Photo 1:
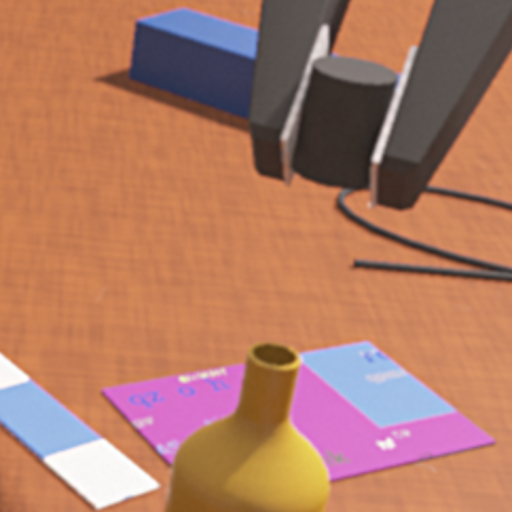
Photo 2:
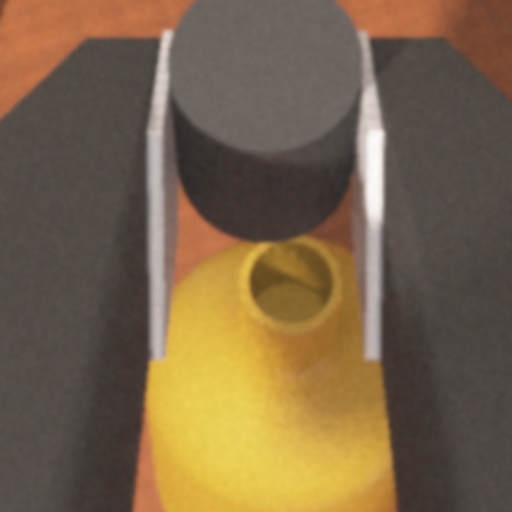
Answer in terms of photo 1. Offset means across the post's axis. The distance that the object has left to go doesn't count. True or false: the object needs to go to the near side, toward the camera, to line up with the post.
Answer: True
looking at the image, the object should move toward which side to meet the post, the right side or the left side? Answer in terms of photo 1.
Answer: the left side
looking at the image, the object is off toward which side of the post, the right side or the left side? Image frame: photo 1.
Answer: the right side
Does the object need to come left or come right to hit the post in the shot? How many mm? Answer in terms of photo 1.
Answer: Left, 3 mm
